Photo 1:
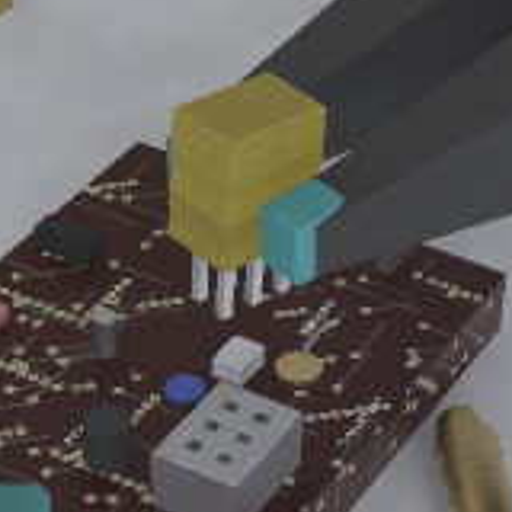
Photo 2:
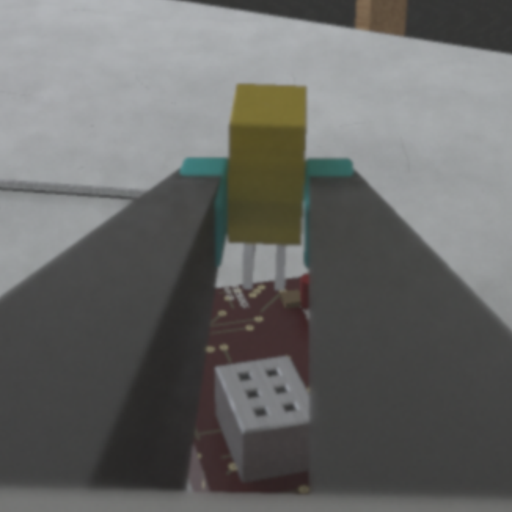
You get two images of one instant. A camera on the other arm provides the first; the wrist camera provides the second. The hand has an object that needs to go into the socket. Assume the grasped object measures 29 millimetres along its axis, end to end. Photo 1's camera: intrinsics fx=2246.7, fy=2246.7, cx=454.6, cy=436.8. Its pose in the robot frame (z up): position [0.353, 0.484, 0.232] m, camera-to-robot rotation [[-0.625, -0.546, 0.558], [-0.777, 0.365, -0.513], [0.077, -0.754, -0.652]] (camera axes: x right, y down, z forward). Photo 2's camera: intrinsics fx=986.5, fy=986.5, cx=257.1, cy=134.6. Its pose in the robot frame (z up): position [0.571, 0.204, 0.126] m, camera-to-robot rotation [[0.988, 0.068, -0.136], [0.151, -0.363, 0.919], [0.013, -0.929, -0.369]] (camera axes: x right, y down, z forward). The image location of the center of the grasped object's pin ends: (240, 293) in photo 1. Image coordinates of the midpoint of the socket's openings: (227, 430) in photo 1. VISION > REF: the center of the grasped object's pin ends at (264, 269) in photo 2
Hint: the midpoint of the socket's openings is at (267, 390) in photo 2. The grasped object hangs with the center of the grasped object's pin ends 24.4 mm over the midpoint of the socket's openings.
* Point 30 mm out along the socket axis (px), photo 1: (230, 260)

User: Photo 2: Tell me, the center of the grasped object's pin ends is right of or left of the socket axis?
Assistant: Left

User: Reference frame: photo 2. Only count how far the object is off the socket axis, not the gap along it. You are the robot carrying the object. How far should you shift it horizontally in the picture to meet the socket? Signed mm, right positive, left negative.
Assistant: +0.8 mm
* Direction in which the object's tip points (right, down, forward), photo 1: [-0.10, 0.78, 0.62]

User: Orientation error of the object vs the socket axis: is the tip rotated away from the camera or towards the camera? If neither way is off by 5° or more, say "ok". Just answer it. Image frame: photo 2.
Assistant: ok

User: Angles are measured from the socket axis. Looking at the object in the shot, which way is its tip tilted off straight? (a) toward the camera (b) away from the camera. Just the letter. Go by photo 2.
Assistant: b
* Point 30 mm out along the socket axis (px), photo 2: (270, 235)
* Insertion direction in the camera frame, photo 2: [-0.01, 0.93, 0.37]

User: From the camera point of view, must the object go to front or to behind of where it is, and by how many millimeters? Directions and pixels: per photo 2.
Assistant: To behind, 1.2 mm

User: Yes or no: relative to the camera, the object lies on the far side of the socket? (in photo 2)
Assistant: No
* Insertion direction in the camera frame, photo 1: [-0.08, 0.75, 0.65]
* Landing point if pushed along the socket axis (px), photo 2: (262, 394)
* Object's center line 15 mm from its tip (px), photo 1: (245, 199)
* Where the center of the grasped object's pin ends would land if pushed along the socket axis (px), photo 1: (237, 429)

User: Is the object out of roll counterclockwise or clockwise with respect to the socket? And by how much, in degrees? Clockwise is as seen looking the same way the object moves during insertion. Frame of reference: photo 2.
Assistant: 19° clockwise

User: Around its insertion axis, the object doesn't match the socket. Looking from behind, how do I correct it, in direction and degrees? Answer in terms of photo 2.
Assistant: Counter-clockwise by 19°
